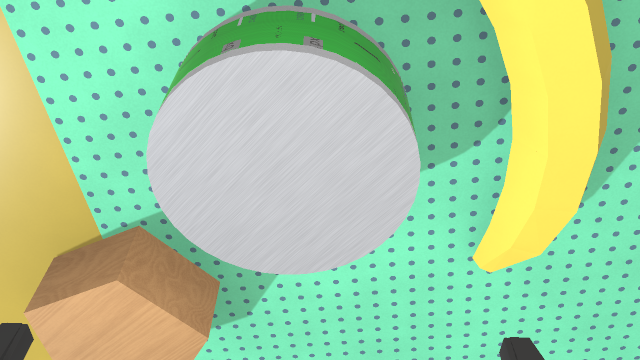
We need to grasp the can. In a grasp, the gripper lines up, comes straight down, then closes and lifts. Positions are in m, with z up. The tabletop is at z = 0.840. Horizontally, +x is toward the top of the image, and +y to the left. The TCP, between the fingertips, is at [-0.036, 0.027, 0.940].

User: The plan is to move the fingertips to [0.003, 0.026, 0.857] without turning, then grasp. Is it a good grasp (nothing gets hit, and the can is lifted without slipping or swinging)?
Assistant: No.

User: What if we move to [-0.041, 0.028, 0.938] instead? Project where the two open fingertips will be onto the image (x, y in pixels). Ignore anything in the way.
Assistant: [35, 340] and [490, 353]

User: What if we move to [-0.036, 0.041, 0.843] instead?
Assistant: [104, 112] and [395, 121]

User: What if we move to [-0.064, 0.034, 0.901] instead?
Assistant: [90, 290] and [431, 299]
